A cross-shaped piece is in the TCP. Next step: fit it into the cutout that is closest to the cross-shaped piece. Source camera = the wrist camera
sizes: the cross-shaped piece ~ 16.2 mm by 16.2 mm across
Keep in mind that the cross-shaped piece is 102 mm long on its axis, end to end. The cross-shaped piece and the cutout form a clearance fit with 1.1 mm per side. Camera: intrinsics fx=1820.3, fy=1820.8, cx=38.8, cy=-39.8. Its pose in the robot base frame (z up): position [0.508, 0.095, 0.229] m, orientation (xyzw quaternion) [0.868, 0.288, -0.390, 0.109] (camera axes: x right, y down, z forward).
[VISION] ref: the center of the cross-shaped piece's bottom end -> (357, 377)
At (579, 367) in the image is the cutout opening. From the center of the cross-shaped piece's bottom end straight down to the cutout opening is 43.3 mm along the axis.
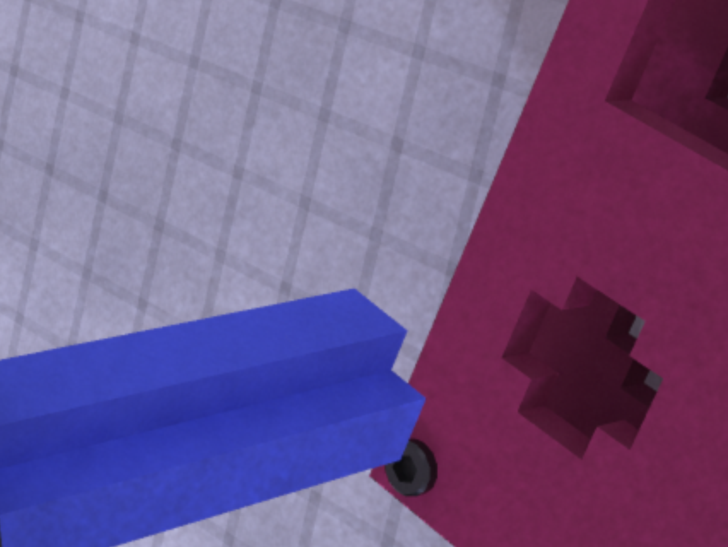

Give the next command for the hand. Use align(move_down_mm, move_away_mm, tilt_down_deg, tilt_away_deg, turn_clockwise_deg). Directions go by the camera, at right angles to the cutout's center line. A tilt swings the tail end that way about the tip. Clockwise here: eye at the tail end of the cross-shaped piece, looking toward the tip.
align(3.5, 3.2, -2, -3, -2)
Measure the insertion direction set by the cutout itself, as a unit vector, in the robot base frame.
[0.00, 0.00, -1.00]
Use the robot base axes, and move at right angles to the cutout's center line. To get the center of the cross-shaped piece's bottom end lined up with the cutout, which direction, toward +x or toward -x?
+x
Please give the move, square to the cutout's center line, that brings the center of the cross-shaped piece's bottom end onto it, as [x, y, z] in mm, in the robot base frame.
[1.0, -4.6, 0.0]
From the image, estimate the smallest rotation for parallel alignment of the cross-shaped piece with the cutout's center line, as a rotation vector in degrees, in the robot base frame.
[-3, 0, 0]
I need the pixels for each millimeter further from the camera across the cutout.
7.6
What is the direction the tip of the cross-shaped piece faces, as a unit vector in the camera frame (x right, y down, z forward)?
[0.76, -0.01, 0.65]
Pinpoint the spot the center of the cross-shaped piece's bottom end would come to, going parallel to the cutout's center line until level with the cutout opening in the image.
(594, 332)
